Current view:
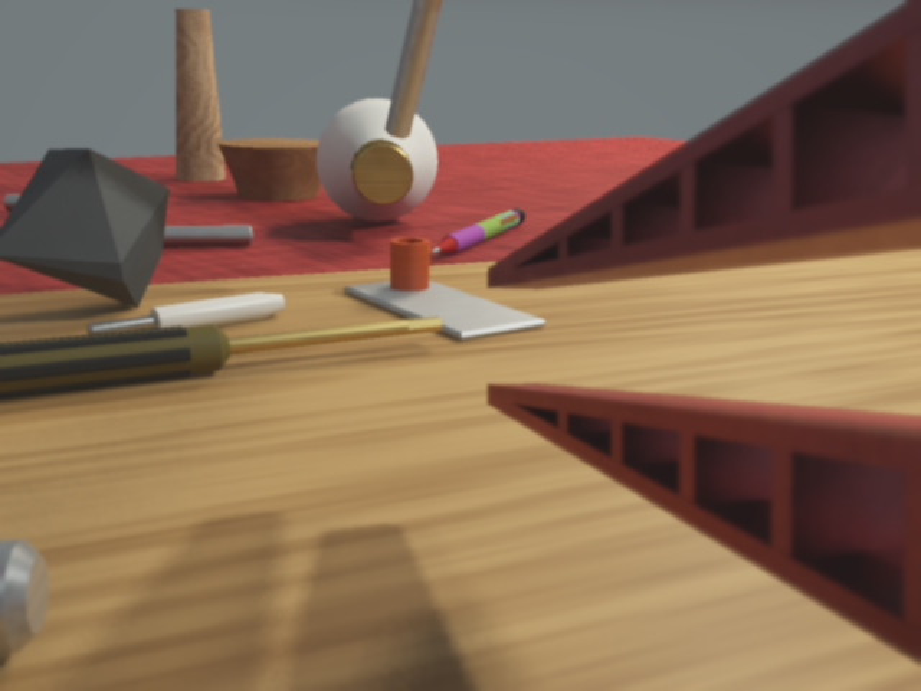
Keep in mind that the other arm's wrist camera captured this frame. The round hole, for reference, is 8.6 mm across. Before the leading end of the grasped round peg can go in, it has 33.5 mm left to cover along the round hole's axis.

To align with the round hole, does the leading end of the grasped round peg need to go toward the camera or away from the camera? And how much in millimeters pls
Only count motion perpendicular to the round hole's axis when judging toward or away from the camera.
Can't tell exactly from this view: probably between 5.0 mm toward and 7.0 mm away. I'd look again from closer, or from another side.
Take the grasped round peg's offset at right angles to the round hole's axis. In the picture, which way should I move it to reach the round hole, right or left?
right
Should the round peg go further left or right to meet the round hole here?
right
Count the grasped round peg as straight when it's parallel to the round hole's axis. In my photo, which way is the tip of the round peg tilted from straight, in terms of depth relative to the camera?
Away from the camera
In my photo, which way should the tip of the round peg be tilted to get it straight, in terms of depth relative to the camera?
Toward the camera
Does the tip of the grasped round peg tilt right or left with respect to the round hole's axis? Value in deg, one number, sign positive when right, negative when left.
-12.5
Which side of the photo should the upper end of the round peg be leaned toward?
The left.
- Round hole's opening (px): [410, 240]
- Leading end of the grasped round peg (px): [396, 134]
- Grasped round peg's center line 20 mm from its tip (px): [411, 71]
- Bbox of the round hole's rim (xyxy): [396, 238, 423, 243]
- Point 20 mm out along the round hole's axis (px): [410, 177]
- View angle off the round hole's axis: 79.9°
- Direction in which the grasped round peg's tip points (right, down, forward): [-0.25, 0.84, 0.48]
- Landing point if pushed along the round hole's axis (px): [396, 242]
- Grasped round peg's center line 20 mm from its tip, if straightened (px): [397, 66]
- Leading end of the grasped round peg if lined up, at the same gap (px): [411, 134]
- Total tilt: 18.7°
